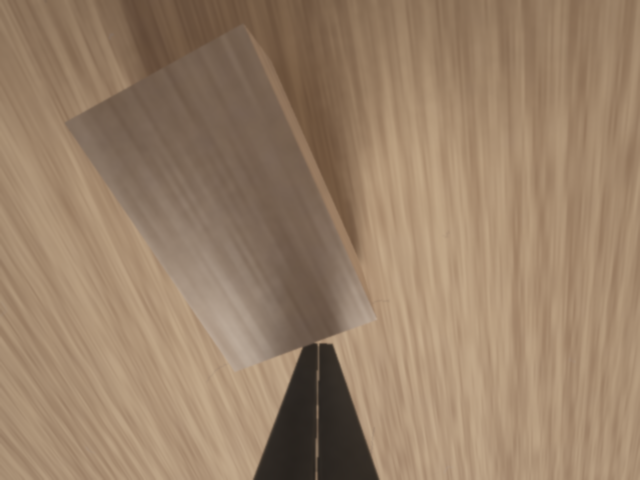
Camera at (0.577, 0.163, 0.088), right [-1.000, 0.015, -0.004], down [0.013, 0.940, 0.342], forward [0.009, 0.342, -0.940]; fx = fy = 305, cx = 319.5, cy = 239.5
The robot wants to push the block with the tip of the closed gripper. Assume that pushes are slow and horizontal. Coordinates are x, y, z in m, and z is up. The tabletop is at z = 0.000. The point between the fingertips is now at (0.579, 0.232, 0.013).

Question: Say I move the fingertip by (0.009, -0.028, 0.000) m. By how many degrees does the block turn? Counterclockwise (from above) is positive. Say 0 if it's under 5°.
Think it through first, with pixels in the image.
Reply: The push goes from (318, 364) to (285, 282).
In the image, it goes mostly up.
The center of mass is at (253, 213).
The push's line passes through the center of mass.
Pushing up, through the center of mass, slides it with almost no turn.
Answer: 0

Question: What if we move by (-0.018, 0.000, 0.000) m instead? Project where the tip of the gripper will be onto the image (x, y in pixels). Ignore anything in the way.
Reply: (375, 364)

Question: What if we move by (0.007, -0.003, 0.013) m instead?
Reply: (291, 390)

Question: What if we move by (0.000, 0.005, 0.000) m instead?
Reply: (318, 378)
